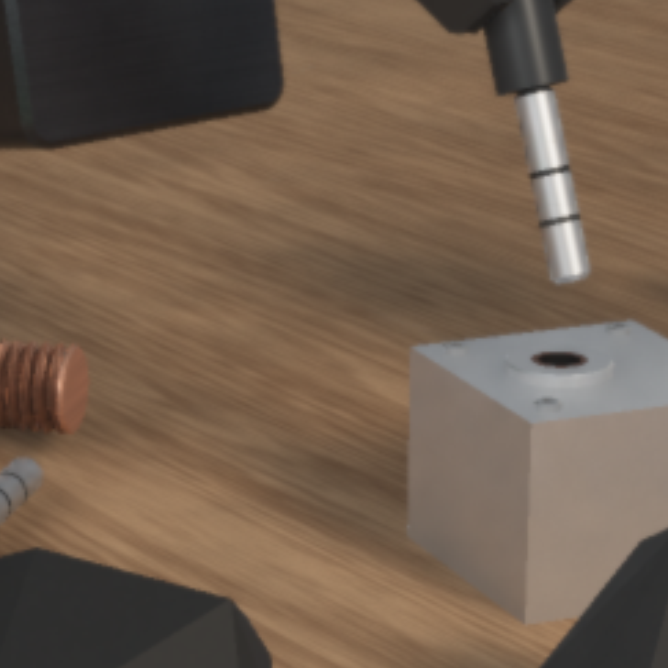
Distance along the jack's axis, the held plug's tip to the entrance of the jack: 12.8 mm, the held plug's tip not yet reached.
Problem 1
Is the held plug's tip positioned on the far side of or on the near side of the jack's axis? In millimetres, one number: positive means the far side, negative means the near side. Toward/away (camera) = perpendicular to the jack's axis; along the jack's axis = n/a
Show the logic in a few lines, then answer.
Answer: Bottom at (571, 281), jack at (559, 359)
Gap along the axis ≈ 12.8 mm
Pushed straight in, it lands at (568, 361)
Its miss has a component of 1.6 px to the near side
Scale that way ≈ 1.84 px/mm
Offset = 1.6 / 1.84 = 0.9 mm
Answer: -0.9
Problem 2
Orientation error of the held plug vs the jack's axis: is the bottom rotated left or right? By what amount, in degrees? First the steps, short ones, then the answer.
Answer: Bottom at (571, 281)
30 mm back along its center line: (532, 88)
If it were straight, that would be at (578, 87)
The difference has a component of 46.1 px left
At about 6.58 px/mm, that's 46.1 / 6.58 = 7.0 mm
Its back end leans asin(7.0 / 30) = 13° that way, so its bottom points right
Answer: right, 13 degrees
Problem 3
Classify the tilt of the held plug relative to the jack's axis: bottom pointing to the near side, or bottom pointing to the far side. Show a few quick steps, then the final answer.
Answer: If it were straight, the held plug would be seen about 75° from end-on
It's seen about 89° from end-on
Its back end leans 89 - 75 = 14° to the far side, so its bottom points to the near side
Answer: near side
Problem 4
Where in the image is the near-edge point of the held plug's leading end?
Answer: (570, 281)
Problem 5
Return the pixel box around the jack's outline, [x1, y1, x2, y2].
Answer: [537, 353, 580, 365]
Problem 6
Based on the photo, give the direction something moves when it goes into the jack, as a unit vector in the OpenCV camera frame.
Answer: [0.00, 0.92, 0.39]
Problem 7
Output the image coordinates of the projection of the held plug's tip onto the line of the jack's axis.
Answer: (562, 279)
